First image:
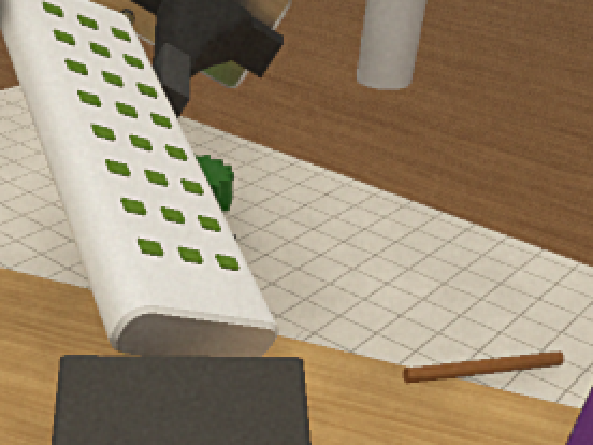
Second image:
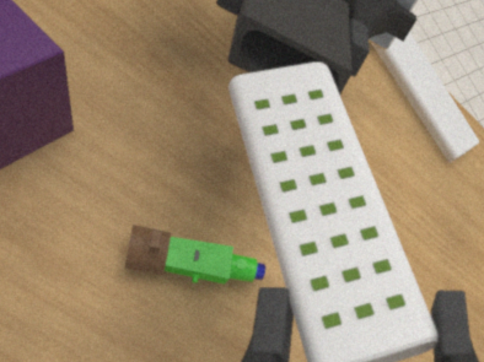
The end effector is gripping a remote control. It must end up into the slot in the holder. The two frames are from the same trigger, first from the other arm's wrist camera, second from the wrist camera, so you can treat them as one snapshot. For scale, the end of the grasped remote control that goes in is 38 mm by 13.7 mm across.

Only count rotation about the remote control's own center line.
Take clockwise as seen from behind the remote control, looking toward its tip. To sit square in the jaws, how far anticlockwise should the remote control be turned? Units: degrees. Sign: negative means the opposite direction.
1.6

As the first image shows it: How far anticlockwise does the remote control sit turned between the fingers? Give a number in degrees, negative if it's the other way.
1.6

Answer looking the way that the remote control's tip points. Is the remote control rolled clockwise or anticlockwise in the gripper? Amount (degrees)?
1.6 degrees clockwise

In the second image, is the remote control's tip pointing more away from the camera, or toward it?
Away
